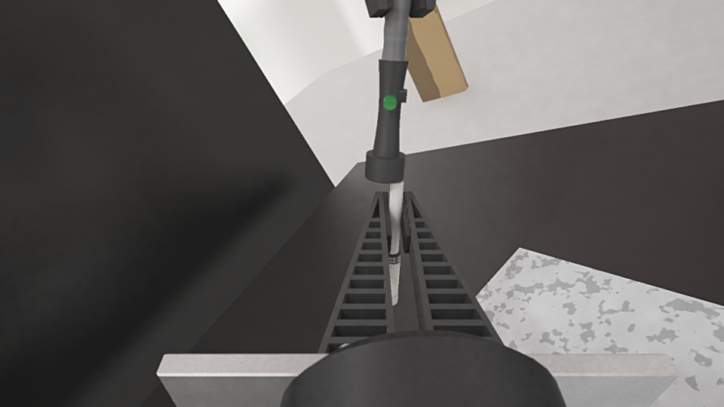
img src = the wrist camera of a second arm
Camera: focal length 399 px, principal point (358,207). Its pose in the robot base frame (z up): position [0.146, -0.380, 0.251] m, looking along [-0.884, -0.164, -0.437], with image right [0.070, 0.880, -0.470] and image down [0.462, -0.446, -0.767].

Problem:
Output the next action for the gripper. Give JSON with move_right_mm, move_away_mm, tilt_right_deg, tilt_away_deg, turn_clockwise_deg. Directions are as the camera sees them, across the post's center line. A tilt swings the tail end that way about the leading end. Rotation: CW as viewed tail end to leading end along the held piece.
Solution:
{"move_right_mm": 5.2, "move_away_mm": -1.1, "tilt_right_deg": -1, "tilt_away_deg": -6, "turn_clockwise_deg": 0}
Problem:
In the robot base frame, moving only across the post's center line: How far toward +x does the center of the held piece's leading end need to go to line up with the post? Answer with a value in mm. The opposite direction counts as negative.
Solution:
2
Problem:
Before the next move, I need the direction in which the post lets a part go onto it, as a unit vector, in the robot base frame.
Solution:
[-0.02, -0.48, -0.87]
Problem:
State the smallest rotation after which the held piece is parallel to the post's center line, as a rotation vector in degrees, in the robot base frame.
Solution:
[2, 5, -3]
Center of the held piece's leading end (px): (384,177)
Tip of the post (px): (397,181)
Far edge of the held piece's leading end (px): (384,171)
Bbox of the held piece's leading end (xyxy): [364, 171, 403, 183]
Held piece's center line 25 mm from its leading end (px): (389,112)
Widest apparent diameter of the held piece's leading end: 39 px
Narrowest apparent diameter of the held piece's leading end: 12 px
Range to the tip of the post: 15.6 cm
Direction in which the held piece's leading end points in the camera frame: [-0.05, 0.92, 0.39]
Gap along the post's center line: 1 mm
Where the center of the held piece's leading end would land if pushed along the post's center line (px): (384,179)
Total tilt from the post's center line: 5.9°
